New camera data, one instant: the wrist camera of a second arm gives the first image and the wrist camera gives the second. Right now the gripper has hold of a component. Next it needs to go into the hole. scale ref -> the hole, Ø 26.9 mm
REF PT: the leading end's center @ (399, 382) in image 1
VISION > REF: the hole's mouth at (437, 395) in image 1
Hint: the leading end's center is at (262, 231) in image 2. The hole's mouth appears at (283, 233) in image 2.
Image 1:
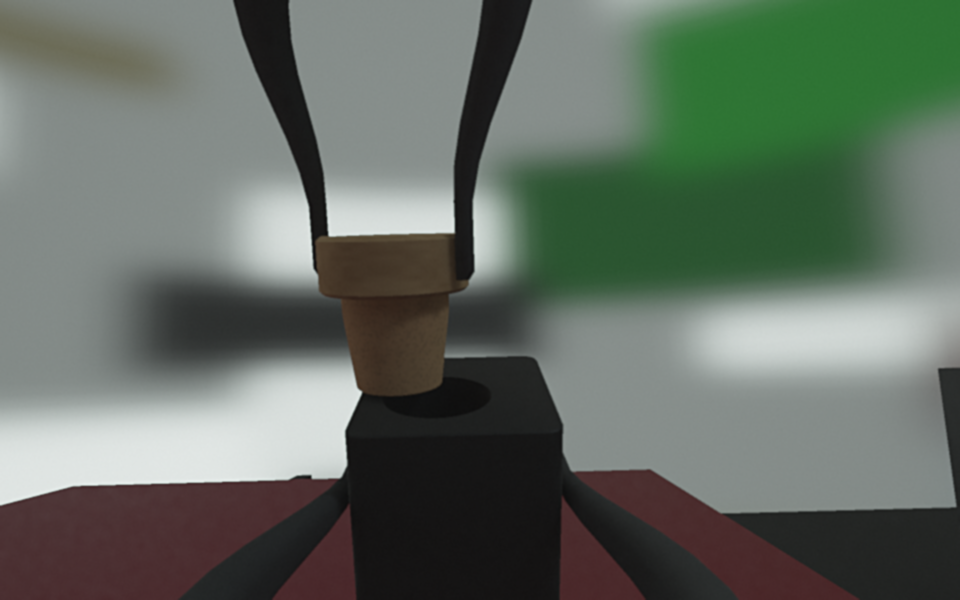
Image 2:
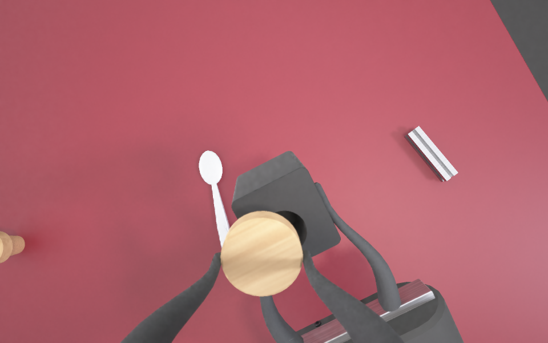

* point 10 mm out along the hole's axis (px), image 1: (436, 357)
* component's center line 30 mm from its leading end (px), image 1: (394, 267)
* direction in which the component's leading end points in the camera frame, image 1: [0.02, 0.99, 0.14]
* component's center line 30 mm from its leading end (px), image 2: (262, 251)
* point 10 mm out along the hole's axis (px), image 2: (285, 240)
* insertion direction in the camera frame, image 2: [-0.07, -0.21, 0.98]
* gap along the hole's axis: 1.0 mm
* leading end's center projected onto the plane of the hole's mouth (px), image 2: (262, 231)
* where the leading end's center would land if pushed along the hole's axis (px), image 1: (399, 386)

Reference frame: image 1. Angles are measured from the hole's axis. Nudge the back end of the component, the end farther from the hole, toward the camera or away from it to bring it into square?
Toward the camera

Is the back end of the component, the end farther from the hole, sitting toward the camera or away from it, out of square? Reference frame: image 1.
Away from it

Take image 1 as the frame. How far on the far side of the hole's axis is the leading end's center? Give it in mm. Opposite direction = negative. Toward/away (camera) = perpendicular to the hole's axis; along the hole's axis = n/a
+7.6

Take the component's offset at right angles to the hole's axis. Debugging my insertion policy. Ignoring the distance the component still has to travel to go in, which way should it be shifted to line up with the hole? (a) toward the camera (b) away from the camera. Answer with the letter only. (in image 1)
a

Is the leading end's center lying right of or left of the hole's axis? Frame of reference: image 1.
left
